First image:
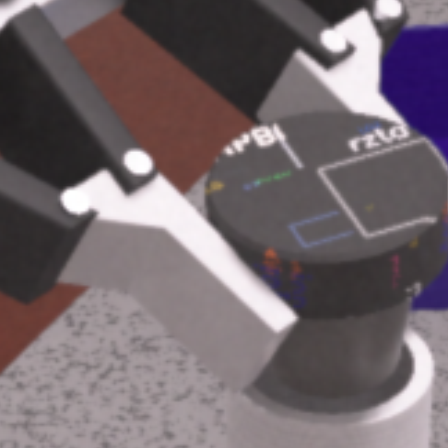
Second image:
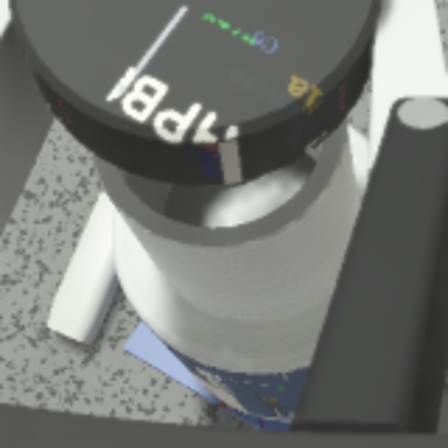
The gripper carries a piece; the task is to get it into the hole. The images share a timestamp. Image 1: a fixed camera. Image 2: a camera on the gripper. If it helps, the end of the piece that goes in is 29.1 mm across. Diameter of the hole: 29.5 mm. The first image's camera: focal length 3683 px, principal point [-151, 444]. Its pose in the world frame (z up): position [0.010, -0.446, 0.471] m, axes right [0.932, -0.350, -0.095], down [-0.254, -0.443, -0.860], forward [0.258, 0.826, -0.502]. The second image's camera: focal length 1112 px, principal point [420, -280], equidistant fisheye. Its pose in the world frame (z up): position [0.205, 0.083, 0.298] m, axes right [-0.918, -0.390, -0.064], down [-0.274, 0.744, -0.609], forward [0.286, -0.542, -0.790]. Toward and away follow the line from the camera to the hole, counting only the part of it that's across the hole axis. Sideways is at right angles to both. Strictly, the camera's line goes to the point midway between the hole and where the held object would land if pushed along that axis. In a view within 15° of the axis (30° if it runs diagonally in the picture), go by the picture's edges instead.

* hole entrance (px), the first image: [329, 362]
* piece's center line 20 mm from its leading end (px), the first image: [330, 266]
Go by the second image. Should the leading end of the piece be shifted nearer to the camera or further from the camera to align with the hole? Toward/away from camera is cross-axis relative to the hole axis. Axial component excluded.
nearer
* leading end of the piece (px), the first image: [334, 355]
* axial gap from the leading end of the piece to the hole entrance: 2 mm
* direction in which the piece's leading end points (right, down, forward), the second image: [-0.09, 0.70, 0.70]
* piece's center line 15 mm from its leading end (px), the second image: [207, 63]
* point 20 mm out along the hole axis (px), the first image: [332, 269]
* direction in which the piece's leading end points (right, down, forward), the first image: [0.12, 0.74, 0.66]
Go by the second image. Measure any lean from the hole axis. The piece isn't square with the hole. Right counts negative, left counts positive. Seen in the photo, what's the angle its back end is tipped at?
-5°
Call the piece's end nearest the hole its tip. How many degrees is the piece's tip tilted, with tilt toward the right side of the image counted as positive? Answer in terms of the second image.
-5°
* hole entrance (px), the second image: [216, 126]
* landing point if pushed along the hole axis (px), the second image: [217, 119]
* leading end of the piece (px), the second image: [215, 113]
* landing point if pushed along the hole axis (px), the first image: [333, 365]
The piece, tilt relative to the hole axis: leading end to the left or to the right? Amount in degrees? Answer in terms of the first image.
right, 3°
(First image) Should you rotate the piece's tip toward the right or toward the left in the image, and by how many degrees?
Toward the left, 3°
